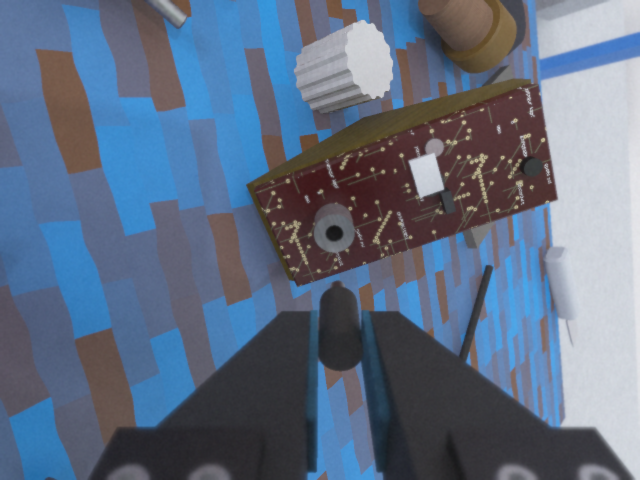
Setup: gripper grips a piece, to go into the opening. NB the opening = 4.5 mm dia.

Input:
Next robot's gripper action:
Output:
Tilt the piece's back end 2.5° away from the viewer, pivoting on its tip. Shift the piece 12 mm toward the viewer. Then push it straight in.

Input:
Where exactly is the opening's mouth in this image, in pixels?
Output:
[334, 233]

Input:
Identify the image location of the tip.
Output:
[337, 287]

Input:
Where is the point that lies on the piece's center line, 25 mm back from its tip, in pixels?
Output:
[339, 339]

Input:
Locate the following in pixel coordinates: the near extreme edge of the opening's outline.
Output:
[333, 226]

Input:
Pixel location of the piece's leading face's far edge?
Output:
[338, 293]

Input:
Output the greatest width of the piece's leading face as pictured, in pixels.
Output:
15 px

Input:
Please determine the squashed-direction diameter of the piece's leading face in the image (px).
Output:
14 px

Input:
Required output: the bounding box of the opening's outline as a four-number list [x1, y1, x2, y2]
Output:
[326, 225, 342, 241]

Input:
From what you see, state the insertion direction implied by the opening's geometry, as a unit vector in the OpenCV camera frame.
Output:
[0.00, -0.38, 0.93]

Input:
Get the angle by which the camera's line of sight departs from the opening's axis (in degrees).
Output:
21.4°

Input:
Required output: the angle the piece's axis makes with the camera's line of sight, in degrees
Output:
26.1°

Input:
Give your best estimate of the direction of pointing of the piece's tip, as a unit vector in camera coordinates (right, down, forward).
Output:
[0.02, -0.34, 0.94]

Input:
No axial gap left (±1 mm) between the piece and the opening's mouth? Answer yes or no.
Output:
No

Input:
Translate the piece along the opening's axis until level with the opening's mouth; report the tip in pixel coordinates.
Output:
[336, 274]

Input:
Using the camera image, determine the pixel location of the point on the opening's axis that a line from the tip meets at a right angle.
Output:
[335, 244]
